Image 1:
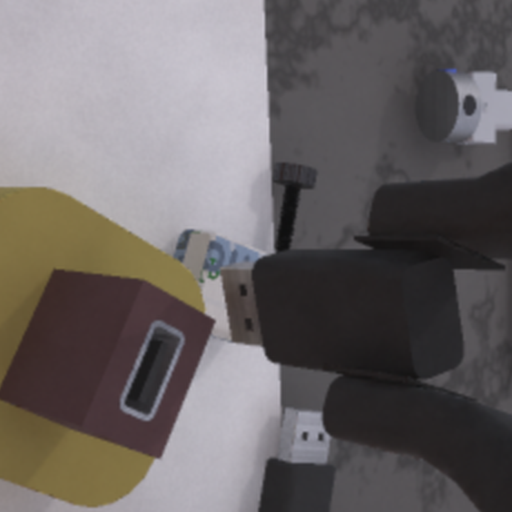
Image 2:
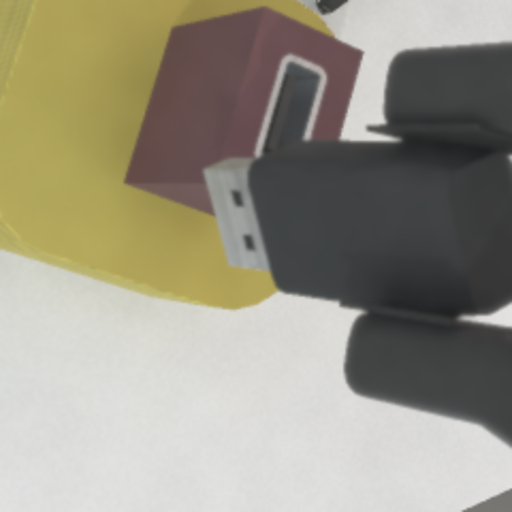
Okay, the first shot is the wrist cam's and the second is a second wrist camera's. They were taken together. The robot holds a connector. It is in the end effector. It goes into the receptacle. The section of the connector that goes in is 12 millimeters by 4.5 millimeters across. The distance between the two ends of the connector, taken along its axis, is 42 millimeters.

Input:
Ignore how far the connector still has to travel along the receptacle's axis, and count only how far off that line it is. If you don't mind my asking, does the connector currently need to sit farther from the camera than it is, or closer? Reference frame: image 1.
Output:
closer
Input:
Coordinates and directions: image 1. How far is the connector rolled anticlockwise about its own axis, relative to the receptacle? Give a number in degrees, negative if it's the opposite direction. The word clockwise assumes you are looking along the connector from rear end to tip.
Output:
37
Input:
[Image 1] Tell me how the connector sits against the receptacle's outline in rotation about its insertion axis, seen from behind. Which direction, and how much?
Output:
Counterclockwise, 37 degrees
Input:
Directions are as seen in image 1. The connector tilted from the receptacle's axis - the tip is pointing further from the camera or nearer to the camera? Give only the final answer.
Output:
Further
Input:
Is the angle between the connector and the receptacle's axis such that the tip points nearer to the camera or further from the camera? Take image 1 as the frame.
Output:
Further
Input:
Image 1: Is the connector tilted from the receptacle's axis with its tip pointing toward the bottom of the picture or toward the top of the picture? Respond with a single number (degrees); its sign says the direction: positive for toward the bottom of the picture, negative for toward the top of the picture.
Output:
1
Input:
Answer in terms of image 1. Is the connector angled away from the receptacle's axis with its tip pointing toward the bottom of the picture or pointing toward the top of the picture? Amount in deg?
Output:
Down, 1 degree
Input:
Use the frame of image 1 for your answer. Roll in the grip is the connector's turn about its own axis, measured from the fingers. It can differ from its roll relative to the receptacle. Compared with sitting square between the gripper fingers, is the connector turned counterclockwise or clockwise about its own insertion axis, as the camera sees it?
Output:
Counterclockwise
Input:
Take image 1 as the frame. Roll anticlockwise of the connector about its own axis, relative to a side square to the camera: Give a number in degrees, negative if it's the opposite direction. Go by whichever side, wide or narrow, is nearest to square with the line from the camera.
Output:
17
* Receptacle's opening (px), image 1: (152, 370)
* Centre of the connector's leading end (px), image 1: (236, 302)
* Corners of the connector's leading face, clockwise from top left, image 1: (218, 267), (242, 261), (254, 336), (231, 343)
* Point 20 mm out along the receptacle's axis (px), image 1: (238, 390)
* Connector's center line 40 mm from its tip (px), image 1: (419, 316)
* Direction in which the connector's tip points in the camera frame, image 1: [-0.60, 0.00, 0.80]
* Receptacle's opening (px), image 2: (291, 115)
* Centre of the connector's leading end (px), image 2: (230, 211)
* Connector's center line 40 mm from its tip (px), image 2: (475, 231)
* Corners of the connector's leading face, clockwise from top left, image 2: (201, 168), (232, 156), (257, 252), (228, 266)
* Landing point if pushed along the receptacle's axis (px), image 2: (212, 210)
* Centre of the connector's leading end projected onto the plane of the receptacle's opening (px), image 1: (218, 299)
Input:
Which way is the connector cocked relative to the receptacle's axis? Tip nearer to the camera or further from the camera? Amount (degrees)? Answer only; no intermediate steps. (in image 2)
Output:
Nearer, 6 degrees
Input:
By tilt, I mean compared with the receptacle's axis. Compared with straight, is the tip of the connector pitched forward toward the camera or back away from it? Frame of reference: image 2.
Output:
The tip is pitched forward toward the camera.
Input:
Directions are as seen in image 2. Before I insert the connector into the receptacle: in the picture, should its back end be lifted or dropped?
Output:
Lifted
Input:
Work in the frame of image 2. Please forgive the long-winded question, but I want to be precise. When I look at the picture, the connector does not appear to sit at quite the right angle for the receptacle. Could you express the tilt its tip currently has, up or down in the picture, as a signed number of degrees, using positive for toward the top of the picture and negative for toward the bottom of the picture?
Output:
+2°
